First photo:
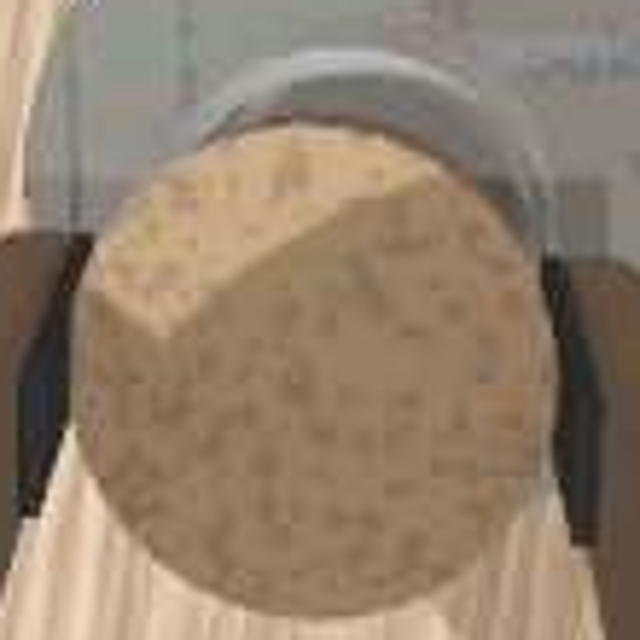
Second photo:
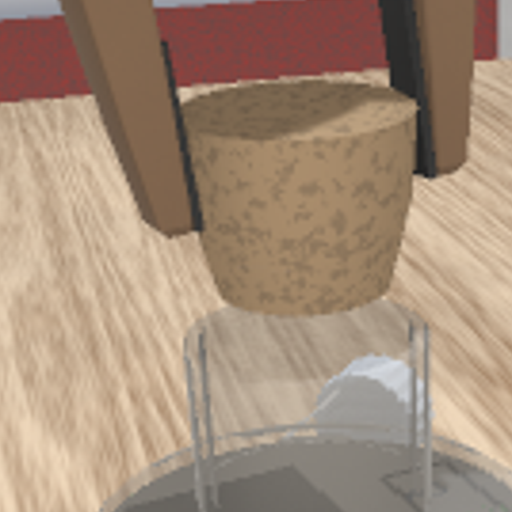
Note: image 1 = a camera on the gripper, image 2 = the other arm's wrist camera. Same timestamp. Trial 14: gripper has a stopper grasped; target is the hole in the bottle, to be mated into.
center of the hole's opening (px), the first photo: (345,262)
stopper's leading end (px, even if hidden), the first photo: (337,284)
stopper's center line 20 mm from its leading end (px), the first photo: (314,354)
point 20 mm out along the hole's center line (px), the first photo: (324,325)
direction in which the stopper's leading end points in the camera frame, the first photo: [0.10, 0.00, 0.99]
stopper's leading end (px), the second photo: (304,284)
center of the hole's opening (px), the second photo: (306,335)
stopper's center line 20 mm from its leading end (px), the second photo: (296,143)
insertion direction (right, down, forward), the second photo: [0.02, 0.87, 0.48]
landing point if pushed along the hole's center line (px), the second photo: (307,335)
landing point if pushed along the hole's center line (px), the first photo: (344,262)
